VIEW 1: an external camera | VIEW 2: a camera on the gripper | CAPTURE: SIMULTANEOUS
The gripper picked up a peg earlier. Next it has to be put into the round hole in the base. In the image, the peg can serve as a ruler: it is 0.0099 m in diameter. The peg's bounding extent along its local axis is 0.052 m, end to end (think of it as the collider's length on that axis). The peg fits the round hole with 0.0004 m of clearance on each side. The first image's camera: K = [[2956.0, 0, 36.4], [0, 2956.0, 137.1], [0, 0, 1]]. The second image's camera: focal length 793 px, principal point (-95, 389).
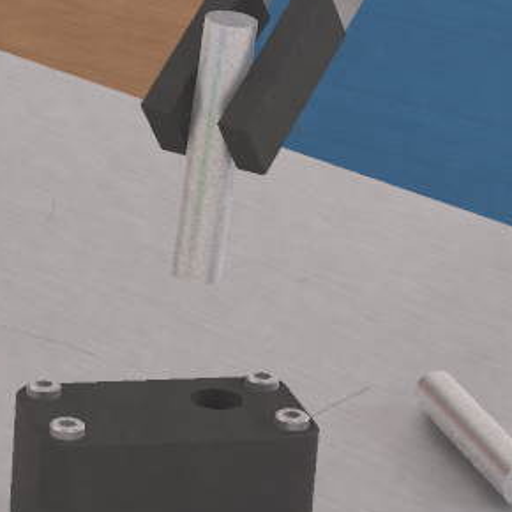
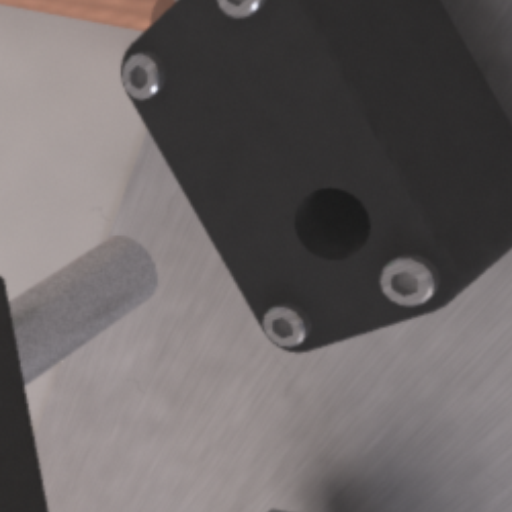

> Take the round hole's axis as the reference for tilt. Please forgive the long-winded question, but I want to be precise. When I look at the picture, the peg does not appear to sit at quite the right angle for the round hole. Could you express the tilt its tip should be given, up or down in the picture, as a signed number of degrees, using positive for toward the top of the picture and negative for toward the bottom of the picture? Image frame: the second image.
-3°
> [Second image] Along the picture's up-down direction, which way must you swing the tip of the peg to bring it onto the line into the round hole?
Downward
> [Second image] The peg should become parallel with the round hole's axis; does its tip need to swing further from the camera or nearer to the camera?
further
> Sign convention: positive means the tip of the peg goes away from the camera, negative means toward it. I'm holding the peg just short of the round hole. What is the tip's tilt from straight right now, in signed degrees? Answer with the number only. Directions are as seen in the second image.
-3
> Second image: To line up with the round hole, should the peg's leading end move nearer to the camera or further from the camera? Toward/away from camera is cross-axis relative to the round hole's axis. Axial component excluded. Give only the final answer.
nearer
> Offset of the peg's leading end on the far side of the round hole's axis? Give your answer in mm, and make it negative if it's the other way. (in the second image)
7.7
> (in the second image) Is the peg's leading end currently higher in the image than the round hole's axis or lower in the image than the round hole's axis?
higher
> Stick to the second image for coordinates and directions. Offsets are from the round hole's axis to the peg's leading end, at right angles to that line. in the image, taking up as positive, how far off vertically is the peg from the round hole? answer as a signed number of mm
+9.6 mm
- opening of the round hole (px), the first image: (216, 399)
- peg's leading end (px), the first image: (194, 274)
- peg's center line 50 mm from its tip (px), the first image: (230, 29)
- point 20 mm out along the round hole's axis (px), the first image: (223, 305)
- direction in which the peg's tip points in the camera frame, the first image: [-0.11, 0.93, 0.34]
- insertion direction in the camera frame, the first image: [-0.05, 0.95, 0.30]
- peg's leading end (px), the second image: (127, 269)
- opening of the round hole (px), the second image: (330, 224)
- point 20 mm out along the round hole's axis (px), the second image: (251, 277)
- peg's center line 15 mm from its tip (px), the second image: (50, 320)
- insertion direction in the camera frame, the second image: [0.77, -0.44, 0.46]
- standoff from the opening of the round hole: 29.9 mm
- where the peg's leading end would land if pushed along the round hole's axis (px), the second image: (253, 196)
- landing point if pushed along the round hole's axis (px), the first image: (184, 417)
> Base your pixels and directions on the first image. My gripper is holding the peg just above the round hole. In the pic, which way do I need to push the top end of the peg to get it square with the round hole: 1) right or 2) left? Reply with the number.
2
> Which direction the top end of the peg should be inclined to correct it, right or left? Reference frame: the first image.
It should be inclined to the left.
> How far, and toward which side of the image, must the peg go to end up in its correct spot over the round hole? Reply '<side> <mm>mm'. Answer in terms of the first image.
right 6.1mm
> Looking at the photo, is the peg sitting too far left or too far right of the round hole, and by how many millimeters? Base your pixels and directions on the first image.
Too far left, 6.1 mm
